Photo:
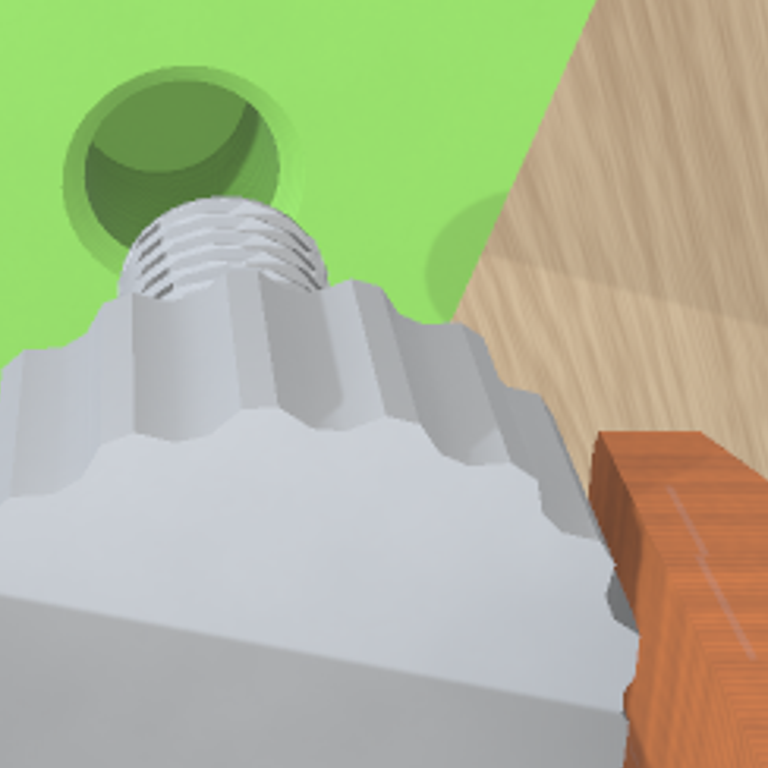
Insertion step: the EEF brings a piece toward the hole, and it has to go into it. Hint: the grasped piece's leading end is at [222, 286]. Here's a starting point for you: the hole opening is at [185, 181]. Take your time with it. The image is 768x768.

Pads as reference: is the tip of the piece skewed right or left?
left
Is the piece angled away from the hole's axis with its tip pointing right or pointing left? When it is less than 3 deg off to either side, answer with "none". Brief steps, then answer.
Tip at [222, 286]
30 mm back along its center line: [249, 526]
If it were straight, that would be at [283, 508]
The difference has a component of 38.3 px left
At about 16.87 px/mm, that's 38.3 / 16.87 = 2.3 mm
Its tail end leans asin(2.3 / 30) = 4° that way, so its tip points right
=> right
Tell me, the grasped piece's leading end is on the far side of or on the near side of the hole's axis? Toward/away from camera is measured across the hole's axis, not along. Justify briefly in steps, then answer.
Tip at [222, 286], hole at [185, 181]
Gap along the axis ≈ 23.5 mm
Pushed straight in, it lands at [189, 168]
Its miss has a component of 12.1 px to the near side
Scale that way ≈ 10.5 px/mm
Offset = 12.1 / 10.5 = 1.2 mm
=> near side
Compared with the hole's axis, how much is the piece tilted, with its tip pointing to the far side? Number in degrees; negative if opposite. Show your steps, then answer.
If it were straight, the piece would be seen about 27° from end-on
It's seen about 29° from end-on
Its tail end leans 29 - 27 = 2° to the far side, so its tip points to the near side
=> -2
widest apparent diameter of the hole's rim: 198 px
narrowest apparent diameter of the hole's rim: 181 px
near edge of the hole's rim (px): [160, 91]
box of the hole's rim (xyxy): [85, 88, 282, 270]
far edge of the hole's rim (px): [208, 267]
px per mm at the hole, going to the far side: 10.5
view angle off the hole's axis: 23 deg
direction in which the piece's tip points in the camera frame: [-0.07, -0.45, 0.89]
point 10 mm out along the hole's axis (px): [197, 228]
